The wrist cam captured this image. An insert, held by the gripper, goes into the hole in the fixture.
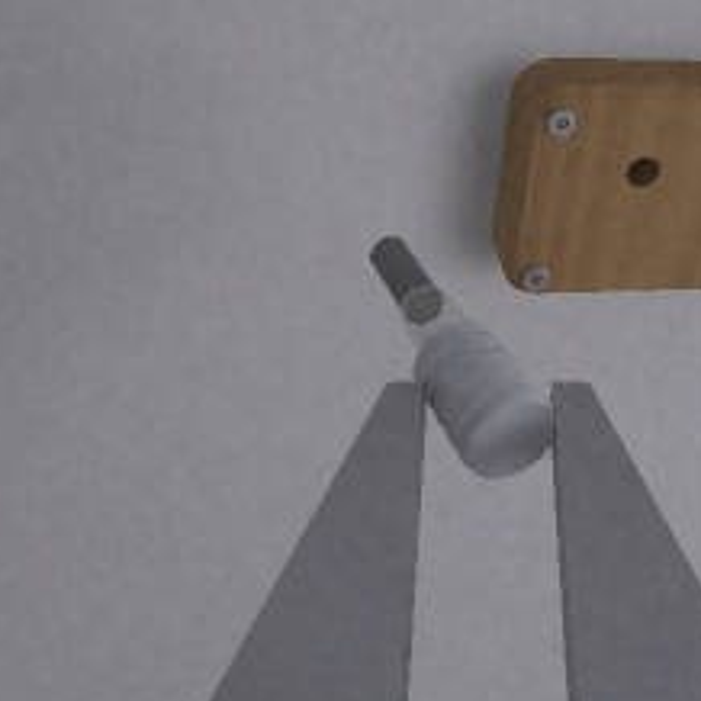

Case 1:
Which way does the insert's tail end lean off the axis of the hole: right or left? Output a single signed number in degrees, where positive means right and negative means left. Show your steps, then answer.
Tip at [387, 252]
30 mm back along its center line: [472, 380]
If it were straight, that would be at [417, 393]
The difference has a component of 54.1 px right
At about 8.22 px/mm, that's 54.1 / 8.22 = 6.6 mm
Its tail end leans asin(6.6 / 30) = 13° that way, so its tip points left
=> 13
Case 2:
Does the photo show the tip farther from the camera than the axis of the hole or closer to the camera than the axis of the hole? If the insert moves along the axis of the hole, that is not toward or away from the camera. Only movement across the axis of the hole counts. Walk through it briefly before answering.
Tip at [387, 252], hole at [642, 172]
Gap along the axis ≈ 22.5 mm
Pushed straight in, it lands at [371, 172]
Its miss has a component of 104.9 px closer to the camera
Scale that way ≈ 5.06 px/mm
Offset = 104.9 / 5.06 = 20.7 mm
=> Closer
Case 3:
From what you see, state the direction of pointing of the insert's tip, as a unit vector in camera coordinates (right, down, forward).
[-0.42, -0.50, 0.76]
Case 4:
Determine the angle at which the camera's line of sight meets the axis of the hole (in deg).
36°
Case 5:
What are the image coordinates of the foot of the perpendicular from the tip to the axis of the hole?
[688, 247]
